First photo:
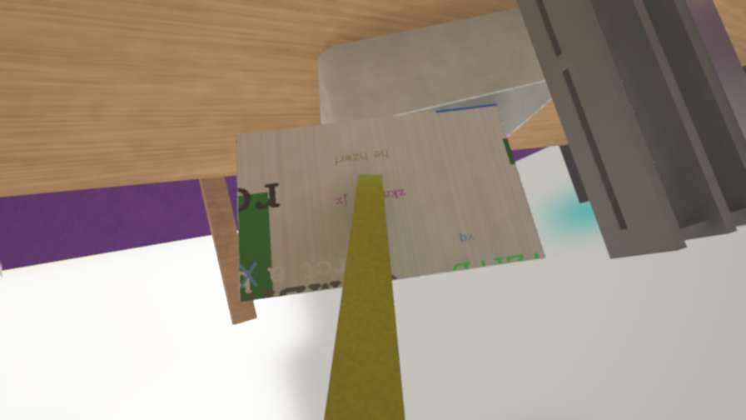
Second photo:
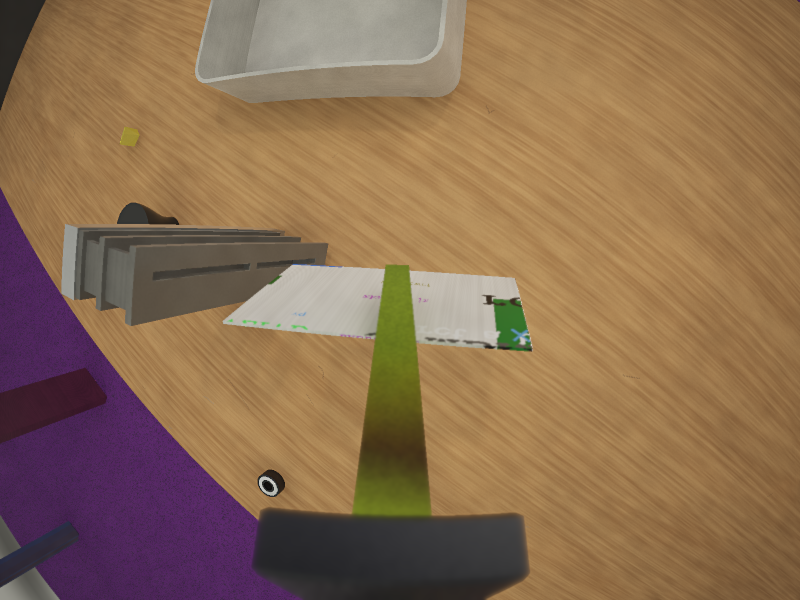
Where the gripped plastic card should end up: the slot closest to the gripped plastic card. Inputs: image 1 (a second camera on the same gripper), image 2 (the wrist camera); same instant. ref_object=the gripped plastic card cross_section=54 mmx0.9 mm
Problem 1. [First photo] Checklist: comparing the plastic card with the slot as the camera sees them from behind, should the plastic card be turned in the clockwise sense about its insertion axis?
Yes

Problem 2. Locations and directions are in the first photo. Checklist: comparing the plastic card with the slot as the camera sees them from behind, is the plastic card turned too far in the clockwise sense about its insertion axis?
No

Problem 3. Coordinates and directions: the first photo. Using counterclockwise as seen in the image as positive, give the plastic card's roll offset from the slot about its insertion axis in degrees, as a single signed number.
14

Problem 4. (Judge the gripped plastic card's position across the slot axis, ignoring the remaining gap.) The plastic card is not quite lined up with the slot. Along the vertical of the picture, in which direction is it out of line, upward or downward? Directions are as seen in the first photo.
Downward

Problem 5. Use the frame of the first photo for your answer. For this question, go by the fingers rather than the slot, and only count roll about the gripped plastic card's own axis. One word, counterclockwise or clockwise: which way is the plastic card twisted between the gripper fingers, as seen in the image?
clockwise

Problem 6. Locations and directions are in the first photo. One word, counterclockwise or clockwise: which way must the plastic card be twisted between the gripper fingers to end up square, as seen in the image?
counterclockwise

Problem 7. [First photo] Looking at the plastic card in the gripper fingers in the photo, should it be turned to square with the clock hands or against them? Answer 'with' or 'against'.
against

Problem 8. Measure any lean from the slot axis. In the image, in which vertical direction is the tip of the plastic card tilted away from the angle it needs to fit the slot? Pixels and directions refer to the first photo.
Down

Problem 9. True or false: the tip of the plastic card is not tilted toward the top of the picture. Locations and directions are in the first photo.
True

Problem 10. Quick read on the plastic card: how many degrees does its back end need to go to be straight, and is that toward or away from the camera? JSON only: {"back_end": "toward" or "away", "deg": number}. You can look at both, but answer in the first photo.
{"back_end": "toward", "deg": 10}

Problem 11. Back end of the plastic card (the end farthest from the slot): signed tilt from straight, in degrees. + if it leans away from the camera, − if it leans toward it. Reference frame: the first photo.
10°
